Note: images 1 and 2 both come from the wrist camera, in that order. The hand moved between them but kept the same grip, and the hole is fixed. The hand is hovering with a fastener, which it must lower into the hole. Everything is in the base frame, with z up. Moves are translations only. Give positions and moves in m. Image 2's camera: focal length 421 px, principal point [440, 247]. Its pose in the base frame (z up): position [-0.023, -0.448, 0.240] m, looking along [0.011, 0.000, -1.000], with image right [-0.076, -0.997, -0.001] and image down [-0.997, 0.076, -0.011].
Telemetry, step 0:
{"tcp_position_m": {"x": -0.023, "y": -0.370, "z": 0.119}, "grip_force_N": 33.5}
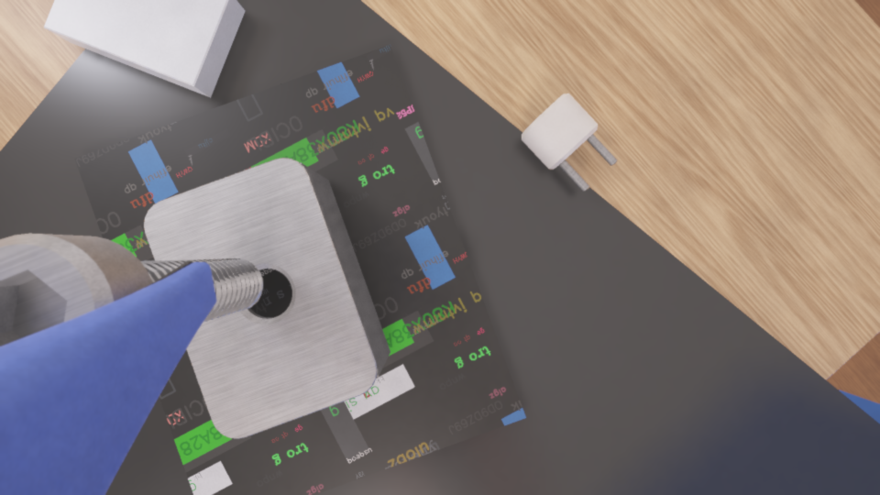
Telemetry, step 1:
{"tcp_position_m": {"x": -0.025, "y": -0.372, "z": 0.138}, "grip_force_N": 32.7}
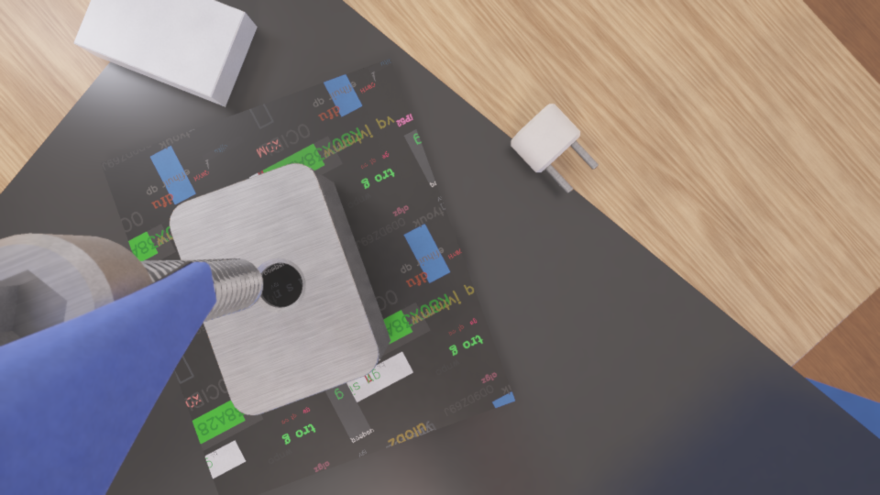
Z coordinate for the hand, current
0.138 m

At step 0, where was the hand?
{"x": -0.023, "y": -0.370, "z": 0.119}

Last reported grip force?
32.7 N

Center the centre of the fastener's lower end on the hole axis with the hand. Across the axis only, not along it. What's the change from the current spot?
{"x": -0.003, "y": -0.003, "z": 0.000}
